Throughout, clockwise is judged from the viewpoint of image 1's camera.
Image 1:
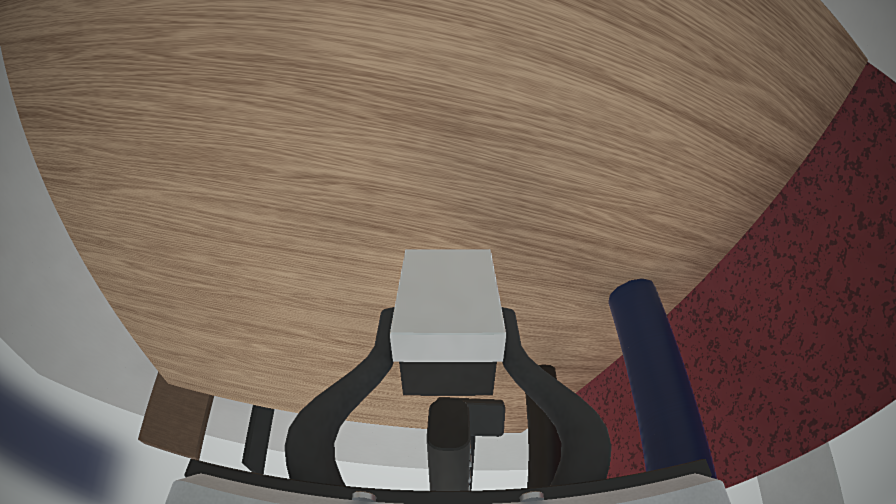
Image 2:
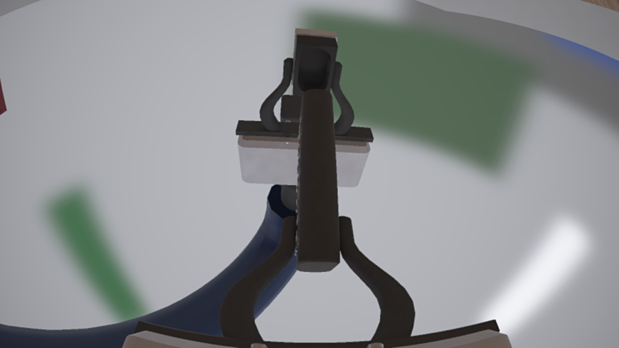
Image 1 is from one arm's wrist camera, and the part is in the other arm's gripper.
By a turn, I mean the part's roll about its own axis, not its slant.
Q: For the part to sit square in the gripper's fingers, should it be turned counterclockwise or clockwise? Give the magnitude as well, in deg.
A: 7° clockwise
